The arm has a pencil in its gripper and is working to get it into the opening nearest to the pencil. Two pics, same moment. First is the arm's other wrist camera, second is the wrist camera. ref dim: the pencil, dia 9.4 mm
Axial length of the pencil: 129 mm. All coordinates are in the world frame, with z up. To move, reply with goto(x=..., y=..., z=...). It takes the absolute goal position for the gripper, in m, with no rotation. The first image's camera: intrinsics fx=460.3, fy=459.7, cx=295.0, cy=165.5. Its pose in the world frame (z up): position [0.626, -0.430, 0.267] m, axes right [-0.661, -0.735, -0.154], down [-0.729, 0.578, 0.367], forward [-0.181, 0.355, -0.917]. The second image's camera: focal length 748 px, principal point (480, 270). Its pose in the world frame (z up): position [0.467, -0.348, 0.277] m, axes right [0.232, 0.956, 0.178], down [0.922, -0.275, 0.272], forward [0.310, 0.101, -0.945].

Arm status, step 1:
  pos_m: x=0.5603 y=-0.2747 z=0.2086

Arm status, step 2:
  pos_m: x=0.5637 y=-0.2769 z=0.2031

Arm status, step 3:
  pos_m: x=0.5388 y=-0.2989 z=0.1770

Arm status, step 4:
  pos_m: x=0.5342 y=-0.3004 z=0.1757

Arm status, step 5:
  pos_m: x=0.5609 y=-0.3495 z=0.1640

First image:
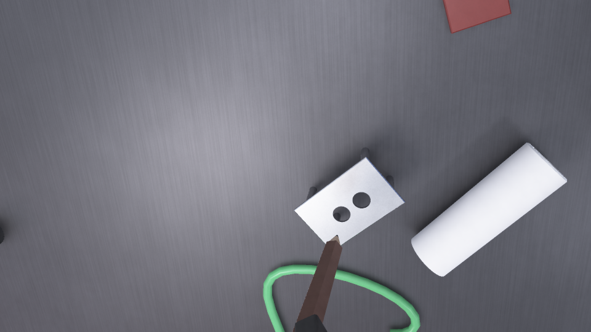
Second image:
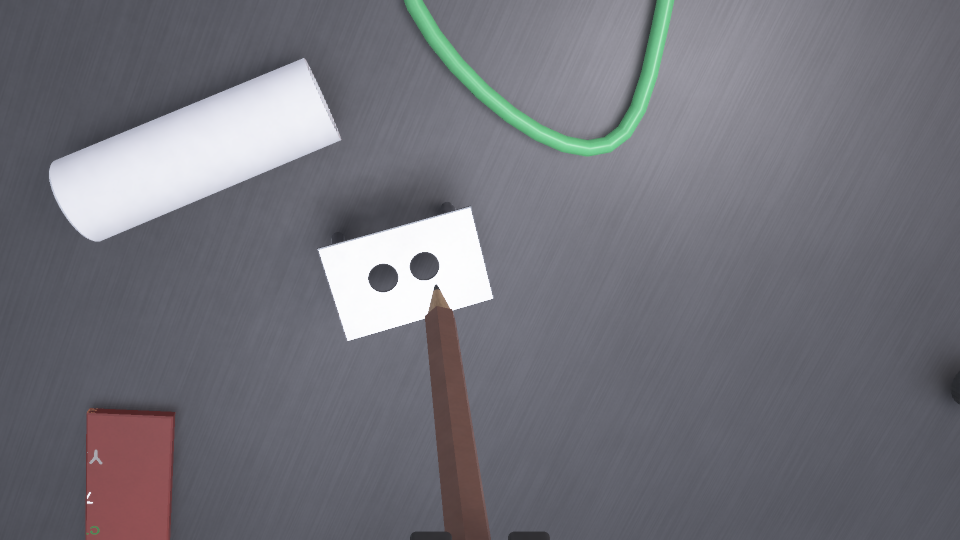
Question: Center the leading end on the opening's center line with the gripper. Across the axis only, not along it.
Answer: goto(x=0.5608, y=-0.3506, z=0.1640)
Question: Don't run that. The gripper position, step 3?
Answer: x=0.5388 y=-0.2989 z=0.1770
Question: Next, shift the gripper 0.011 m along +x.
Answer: goto(x=0.5719, y=-0.3495, z=0.1640)
